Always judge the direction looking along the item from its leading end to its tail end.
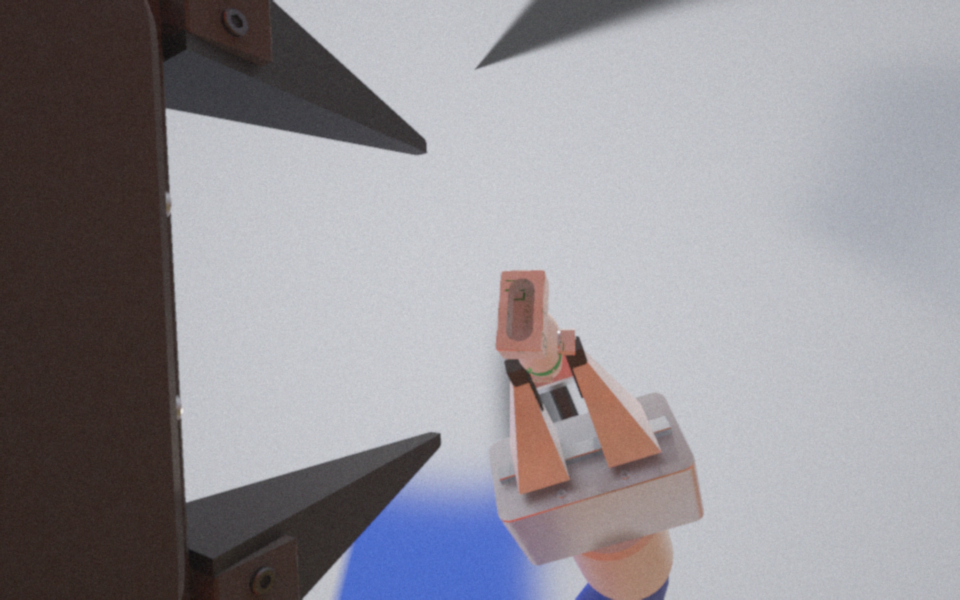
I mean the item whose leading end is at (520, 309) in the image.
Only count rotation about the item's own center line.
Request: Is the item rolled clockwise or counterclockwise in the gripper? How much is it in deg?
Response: 20 degrees clockwise

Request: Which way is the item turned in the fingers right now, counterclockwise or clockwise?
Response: clockwise
